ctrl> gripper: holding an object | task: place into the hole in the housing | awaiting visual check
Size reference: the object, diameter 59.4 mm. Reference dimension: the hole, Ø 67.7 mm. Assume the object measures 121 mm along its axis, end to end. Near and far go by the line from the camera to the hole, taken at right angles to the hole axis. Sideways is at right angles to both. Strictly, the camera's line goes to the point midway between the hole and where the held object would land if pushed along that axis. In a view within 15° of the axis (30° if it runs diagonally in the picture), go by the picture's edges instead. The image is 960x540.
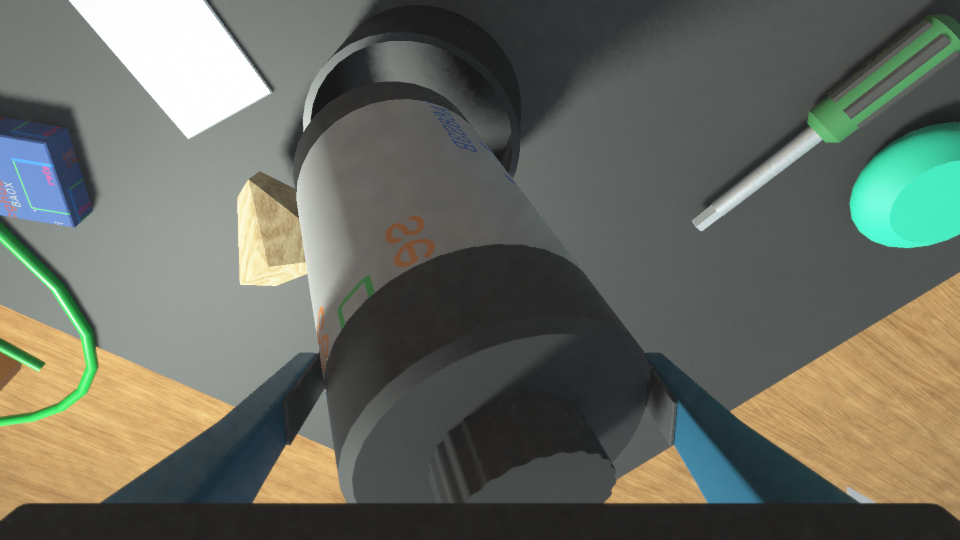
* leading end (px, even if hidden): [389, 170]
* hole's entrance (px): [411, 145]
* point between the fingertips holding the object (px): [479, 369]
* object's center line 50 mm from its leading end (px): [427, 259]
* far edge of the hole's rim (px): [381, 221]
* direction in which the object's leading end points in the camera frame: [-0.31, -0.59, 0.75]
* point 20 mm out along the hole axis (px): [400, 174]
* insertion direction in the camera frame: [0.07, -0.61, 0.79]
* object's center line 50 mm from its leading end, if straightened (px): [351, 265]
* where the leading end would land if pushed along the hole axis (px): [395, 154]

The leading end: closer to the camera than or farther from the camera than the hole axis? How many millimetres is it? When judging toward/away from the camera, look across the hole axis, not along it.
farther, 5 mm

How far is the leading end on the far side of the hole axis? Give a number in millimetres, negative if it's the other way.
5

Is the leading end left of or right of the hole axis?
left

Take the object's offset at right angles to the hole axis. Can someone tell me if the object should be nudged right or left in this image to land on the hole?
It should be nudged right.

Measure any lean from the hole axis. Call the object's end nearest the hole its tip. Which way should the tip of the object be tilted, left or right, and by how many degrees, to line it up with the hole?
Right, 20 degrees

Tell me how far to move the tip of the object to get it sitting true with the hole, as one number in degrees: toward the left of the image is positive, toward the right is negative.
-20°
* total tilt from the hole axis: 22°
